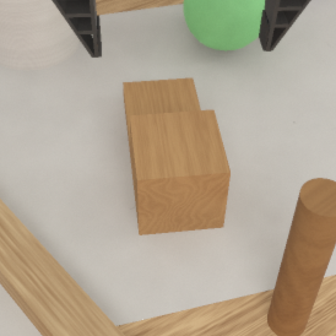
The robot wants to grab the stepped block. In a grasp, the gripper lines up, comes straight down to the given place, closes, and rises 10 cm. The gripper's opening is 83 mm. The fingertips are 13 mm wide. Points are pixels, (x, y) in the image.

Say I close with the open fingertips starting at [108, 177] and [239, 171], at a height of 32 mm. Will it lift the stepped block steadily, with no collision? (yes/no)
yes
